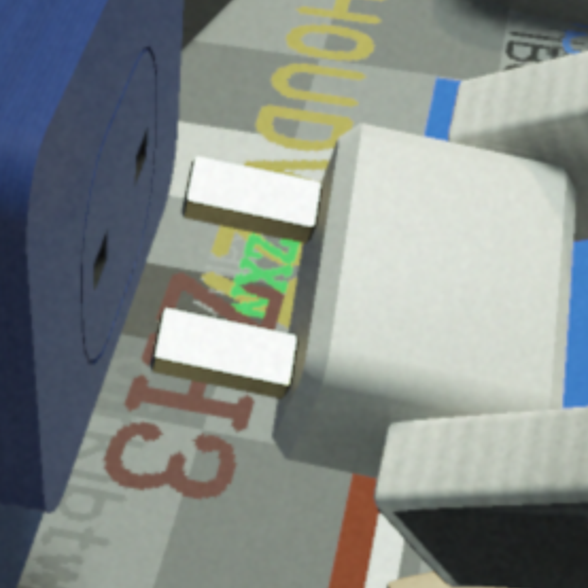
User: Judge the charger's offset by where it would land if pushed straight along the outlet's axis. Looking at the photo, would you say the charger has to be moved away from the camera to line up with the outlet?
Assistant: Yes
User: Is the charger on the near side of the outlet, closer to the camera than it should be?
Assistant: Yes
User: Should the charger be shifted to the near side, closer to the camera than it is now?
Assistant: No
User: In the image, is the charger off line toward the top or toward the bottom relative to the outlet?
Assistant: Toward the bottom
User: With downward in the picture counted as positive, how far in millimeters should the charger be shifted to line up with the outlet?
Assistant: -5.6 mm
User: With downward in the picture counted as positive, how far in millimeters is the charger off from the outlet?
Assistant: +5.6 mm
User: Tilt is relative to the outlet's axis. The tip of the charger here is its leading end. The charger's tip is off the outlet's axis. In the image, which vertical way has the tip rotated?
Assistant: Up
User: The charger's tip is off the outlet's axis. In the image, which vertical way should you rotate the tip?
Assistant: Down
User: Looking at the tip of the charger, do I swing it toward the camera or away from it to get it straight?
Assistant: Away
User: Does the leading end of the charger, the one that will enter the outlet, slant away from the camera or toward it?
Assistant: toward
